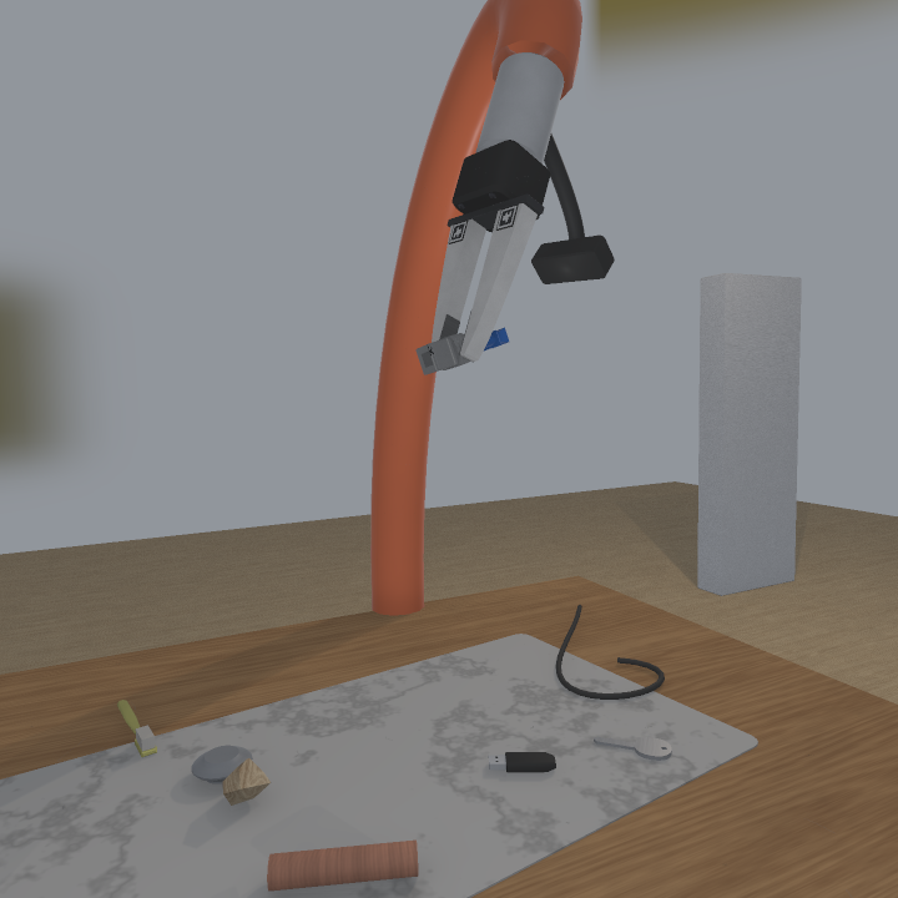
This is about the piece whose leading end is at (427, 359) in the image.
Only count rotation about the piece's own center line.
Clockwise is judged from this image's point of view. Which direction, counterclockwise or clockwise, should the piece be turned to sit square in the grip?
clockwise
